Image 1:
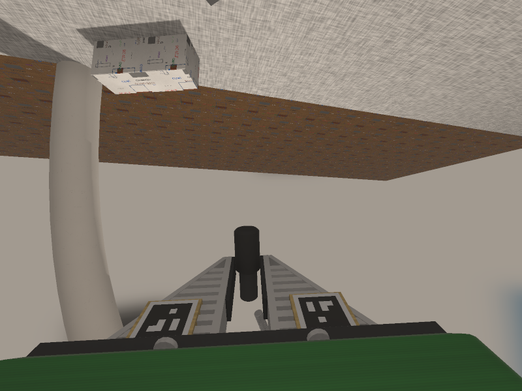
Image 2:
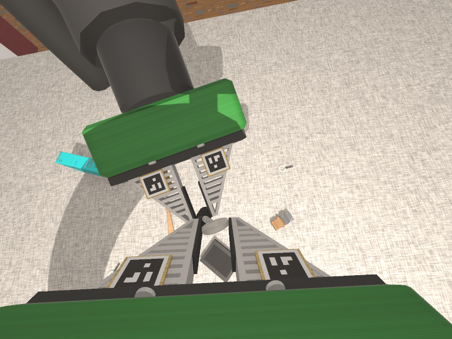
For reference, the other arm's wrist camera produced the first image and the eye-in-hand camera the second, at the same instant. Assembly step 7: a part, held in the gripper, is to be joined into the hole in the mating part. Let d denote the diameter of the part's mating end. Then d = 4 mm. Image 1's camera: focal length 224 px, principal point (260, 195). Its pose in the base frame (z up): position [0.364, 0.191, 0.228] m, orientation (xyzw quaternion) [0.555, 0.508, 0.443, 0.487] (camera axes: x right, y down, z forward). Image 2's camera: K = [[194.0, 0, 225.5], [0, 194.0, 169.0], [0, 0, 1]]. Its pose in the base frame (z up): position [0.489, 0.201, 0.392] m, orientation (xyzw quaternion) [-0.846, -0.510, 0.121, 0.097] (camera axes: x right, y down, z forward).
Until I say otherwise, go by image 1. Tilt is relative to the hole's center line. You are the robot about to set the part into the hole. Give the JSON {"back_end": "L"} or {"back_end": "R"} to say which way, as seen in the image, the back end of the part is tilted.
{"back_end": "R"}
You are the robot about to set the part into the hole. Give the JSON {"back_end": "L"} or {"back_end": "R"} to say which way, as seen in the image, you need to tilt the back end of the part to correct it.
{"back_end": "L"}
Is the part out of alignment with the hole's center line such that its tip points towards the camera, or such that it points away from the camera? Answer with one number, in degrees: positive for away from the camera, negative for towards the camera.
-4.7
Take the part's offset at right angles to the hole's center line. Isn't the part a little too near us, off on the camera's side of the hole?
Yes
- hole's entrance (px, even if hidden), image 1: (249, 296)
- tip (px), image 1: (258, 312)
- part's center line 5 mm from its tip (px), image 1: (261, 321)
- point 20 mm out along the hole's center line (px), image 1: (250, 335)
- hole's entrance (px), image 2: (201, 222)
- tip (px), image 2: (205, 218)
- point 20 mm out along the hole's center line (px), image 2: (198, 230)
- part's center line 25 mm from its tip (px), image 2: (216, 227)
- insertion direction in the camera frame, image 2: [-0.03, 0.04, 1.00]
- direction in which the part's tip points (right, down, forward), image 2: [-0.34, 0.07, 0.94]
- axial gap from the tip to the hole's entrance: 6.6 mm
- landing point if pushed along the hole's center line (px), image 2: (205, 216)
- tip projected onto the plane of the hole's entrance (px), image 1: (257, 299)
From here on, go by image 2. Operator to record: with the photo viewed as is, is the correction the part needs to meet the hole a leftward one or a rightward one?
Leftward
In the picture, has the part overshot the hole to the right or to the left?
It has overshot to the right.
